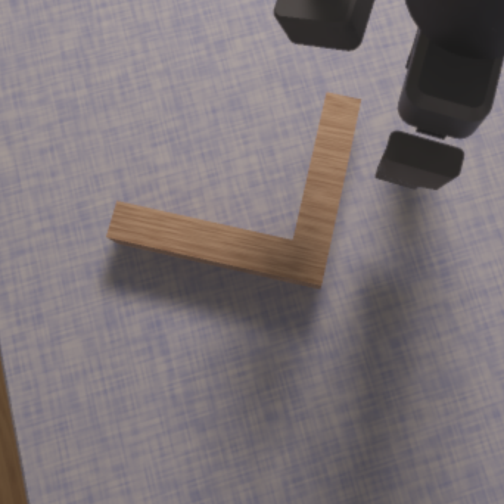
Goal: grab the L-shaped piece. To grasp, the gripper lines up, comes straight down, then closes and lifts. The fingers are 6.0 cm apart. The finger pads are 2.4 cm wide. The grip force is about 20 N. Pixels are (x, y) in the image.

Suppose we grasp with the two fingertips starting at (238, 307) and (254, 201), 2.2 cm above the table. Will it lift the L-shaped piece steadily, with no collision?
Yes
